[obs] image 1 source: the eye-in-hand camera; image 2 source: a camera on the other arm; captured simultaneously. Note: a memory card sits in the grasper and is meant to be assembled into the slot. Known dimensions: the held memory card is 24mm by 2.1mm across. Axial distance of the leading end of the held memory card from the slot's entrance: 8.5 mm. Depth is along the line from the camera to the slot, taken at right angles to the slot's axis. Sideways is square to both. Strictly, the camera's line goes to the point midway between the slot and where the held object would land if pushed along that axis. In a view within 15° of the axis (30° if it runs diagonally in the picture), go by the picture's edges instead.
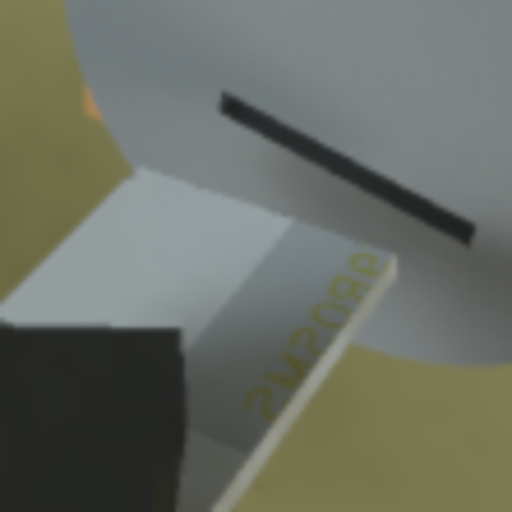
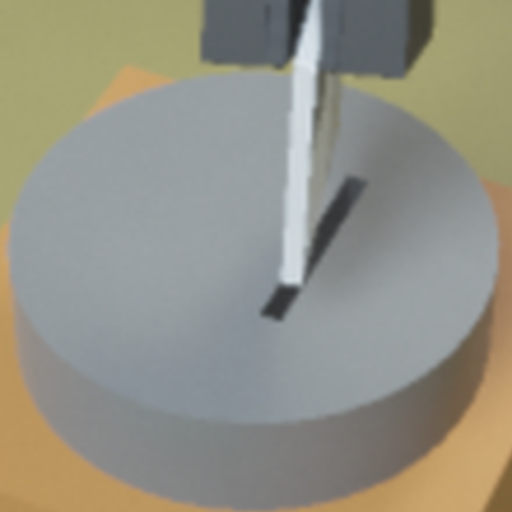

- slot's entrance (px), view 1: (343, 167)
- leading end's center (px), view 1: (264, 216)
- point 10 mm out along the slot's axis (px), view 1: (281, 239)
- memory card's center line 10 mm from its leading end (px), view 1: (194, 299)
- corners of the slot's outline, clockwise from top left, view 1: (222, 90), (477, 225), (469, 247), (218, 112)
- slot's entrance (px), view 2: (315, 246)
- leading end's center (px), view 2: (310, 207)
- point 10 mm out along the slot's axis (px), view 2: (317, 183)
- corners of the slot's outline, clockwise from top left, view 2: (348, 174), (369, 181), (281, 322), (259, 314)
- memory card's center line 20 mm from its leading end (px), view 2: (320, 74)
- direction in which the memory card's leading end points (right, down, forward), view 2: [-0.04, 0.72, 0.69]
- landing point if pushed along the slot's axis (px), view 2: (309, 261)
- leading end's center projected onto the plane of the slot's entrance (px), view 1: (317, 156)
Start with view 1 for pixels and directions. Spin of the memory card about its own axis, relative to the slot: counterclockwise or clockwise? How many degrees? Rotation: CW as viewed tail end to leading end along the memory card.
counterclockwise, 14.1 degrees
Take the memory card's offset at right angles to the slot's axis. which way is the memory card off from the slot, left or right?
left
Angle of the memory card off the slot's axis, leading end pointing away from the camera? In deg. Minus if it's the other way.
-1.8
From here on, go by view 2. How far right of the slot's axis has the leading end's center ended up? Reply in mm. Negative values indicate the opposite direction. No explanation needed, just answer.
-1
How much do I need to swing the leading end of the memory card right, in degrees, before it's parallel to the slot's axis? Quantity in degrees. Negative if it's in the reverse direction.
1.8
